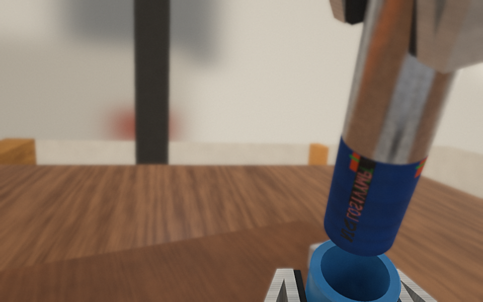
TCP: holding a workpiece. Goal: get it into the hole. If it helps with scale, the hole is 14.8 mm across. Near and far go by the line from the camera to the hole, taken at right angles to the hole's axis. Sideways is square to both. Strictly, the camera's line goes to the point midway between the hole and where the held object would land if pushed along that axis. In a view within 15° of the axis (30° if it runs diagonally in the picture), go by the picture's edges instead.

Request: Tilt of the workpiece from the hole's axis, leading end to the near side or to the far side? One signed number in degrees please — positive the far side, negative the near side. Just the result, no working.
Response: 1.8
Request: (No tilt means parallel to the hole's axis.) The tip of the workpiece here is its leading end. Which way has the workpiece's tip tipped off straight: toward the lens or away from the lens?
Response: Away from the lens, by 1.8°.
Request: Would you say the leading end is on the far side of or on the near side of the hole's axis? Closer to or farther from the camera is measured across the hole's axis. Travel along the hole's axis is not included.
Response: far side
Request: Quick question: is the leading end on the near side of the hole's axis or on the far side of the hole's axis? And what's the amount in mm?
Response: 2 mm to the far side
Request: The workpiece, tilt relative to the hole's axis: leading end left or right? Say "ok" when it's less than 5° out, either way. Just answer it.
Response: ok
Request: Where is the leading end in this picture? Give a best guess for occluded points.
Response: [357, 229]
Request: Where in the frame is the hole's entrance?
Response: [354, 270]
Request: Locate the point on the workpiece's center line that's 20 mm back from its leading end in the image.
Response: [380, 152]
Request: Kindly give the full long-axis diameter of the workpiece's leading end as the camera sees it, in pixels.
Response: 73
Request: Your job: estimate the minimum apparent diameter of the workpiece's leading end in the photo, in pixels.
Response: 49
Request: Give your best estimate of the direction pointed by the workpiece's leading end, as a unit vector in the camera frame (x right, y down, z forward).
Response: [0.01, 0.81, 0.58]
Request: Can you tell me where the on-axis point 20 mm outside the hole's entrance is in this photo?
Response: [374, 203]
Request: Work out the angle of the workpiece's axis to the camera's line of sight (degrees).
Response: 44.3
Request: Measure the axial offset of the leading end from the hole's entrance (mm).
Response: 10
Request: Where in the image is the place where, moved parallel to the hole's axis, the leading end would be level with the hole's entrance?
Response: [349, 260]
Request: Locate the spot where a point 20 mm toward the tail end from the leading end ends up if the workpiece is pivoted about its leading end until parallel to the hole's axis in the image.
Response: [379, 150]
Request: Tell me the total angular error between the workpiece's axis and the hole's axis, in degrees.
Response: 1.9
